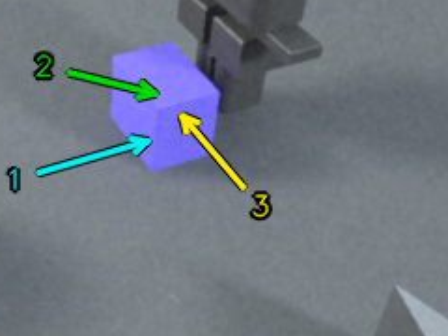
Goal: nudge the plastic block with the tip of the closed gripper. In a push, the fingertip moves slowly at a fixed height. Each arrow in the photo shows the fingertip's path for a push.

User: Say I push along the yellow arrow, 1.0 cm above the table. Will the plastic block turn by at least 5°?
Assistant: Yes
